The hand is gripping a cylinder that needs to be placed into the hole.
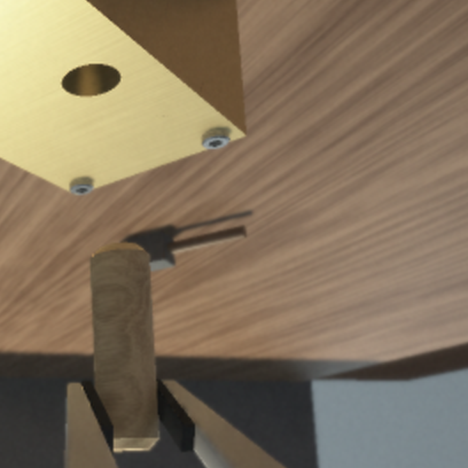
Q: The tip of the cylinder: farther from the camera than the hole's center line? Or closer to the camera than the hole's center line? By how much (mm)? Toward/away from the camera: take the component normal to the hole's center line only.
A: 0.4 mm closer

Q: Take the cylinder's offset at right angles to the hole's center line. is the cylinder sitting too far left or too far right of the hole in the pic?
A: too far right

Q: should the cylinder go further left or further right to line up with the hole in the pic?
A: further left

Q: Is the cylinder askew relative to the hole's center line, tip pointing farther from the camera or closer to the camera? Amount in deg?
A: 1° closer

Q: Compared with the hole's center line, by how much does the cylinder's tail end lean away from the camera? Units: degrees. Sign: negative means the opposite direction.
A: 1

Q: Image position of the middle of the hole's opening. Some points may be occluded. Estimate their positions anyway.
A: (91,80)

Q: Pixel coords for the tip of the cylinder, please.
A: (118,248)

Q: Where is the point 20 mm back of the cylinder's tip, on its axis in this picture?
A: (123,347)

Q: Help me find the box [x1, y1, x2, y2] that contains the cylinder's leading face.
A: [98, 242, 138, 254]

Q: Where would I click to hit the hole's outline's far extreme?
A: (92,96)

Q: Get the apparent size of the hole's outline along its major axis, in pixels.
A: 60

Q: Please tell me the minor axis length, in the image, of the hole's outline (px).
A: 32

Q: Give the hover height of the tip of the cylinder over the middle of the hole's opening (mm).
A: 36.5

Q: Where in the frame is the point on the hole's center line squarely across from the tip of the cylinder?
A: (99,251)

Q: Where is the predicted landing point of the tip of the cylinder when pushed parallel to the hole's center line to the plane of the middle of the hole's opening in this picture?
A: (109,77)
